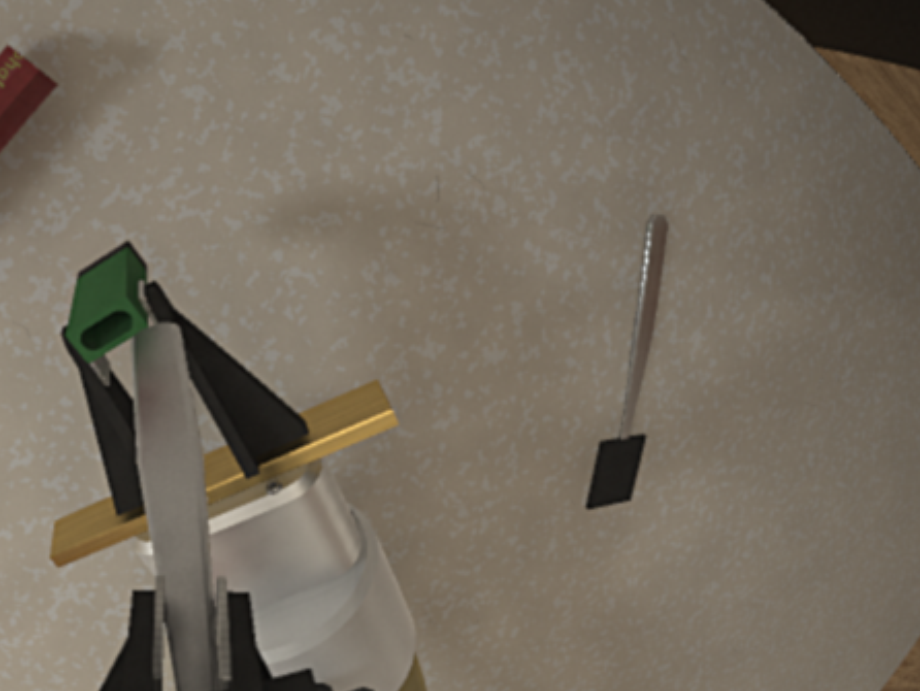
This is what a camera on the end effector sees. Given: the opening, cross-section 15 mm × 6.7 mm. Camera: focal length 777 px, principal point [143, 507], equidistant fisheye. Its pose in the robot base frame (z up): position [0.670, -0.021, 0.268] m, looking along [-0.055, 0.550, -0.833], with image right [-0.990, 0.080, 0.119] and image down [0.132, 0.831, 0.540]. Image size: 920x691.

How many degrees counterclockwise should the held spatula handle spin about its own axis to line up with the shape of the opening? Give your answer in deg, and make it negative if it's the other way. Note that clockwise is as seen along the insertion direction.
+15

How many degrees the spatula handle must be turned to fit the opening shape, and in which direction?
15° counterclockwise

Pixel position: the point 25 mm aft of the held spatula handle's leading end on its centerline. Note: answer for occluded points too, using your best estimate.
[160, 377]

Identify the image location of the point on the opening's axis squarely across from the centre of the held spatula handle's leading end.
[105, 338]

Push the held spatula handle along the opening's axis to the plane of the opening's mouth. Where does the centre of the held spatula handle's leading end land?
[154, 322]

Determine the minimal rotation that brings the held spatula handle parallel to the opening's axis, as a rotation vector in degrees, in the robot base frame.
[-1, 3, 0]

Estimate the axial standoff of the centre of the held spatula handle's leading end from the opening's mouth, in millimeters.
4.3

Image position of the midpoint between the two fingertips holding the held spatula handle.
[189, 603]

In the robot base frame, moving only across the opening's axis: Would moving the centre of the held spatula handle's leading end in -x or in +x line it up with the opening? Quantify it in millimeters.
12.0 mm +x

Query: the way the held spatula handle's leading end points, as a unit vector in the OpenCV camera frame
[-0.04, -0.61, 0.79]

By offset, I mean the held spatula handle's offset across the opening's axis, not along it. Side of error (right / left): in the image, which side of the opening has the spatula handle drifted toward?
Right

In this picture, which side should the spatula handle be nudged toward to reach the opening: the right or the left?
It should be nudged toward the left.

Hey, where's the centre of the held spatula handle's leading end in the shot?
[154, 329]

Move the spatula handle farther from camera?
Yes

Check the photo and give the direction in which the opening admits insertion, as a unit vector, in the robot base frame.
[-0.13, -0.09, -0.99]

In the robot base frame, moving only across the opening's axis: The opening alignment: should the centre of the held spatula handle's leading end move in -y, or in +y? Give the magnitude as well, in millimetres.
1.2 mm +y

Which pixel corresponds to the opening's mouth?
[106, 330]

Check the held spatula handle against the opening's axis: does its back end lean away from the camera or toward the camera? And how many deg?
2 degrees toward

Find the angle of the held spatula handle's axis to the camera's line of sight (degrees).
25

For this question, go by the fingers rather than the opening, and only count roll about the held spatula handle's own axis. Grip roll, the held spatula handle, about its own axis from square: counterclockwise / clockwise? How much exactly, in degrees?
18 degrees counterclockwise
